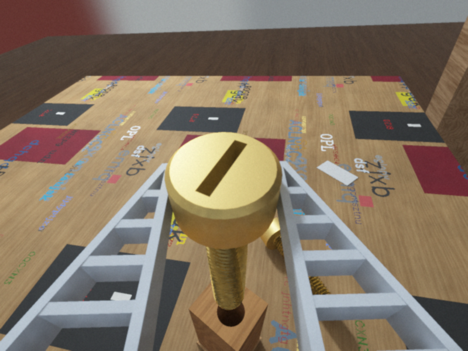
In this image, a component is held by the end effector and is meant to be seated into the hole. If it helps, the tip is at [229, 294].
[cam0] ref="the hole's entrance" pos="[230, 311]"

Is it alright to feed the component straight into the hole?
Not yet. Swing the component's back end 3 deg farther from the camera, pivoting on its tip. Move the component 0.9 mm right. Then push it straight in.
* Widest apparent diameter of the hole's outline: 30 px
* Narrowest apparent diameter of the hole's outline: 28 px
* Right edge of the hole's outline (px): [245, 310]
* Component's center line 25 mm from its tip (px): [228, 274]
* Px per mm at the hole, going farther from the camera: 1.8
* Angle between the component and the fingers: 90 deg
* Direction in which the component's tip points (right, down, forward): [0.00, 0.68, 0.74]
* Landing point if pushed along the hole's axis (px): [229, 312]
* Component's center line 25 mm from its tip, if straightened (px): [228, 271]
